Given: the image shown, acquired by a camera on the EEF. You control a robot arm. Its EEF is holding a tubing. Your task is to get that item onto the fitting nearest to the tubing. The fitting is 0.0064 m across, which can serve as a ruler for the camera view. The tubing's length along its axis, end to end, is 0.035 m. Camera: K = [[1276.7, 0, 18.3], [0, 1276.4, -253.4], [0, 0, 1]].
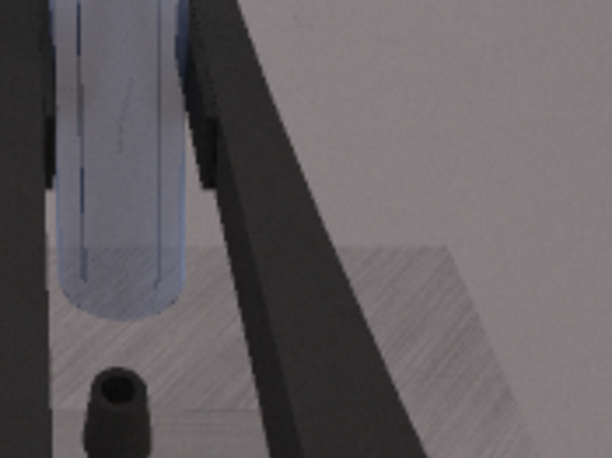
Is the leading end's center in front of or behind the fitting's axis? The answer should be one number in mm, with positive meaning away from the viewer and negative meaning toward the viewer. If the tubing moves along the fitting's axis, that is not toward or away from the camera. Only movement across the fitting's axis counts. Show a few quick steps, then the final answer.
Leading end at [120, 276], fitting at [119, 389]
Gap along the axis ≈ 9.5 mm
Pushed straight on, it lands at [118, 359]
Its miss has a component of 30.2 px away from the viewer
Scale that way ≈ 8.84 px/mm
Offset = 30.2 / 8.84 = 3.4 mm
=> 3.4
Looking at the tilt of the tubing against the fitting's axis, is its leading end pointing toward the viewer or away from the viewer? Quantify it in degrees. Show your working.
Leading end at [120, 276]
20 mm back along its center line: [118, 83]
If it were straight, that would be at [127, 86]
The difference has a component of 3.4 px away from the viewer
At about 7.01 px/mm, that's 3.4 / 7.01 = 0.5 mm
Its tail end leans asin(0.5 / 20) = 1° that way, so its leading end points toward the viewer
=> toward, 1°
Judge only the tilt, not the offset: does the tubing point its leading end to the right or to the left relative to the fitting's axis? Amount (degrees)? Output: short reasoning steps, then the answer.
Leading end at [120, 276]
20 mm back along its center line: [118, 83]
If it were straight, that would be at [127, 86]
The difference has a component of 8.7 px to the left
At about 11.94 px/mm, that's 8.7 / 11.94 = 0.7 mm
Its tail end leans asin(0.7 / 20) = 2° that way, so its leading end points to the right
=> right, 2°
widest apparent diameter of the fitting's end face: 56 px
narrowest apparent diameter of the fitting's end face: 45 px
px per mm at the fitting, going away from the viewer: 9.1
